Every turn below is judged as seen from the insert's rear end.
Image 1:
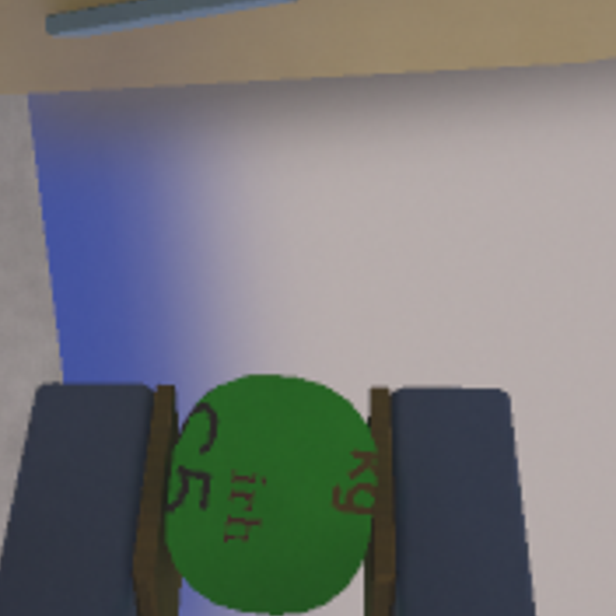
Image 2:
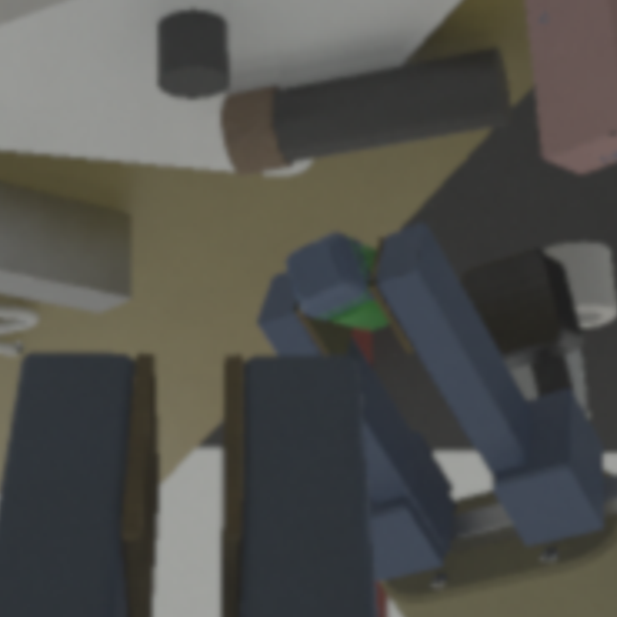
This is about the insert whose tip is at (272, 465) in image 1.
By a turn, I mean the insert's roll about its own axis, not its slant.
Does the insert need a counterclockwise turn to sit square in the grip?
Yes
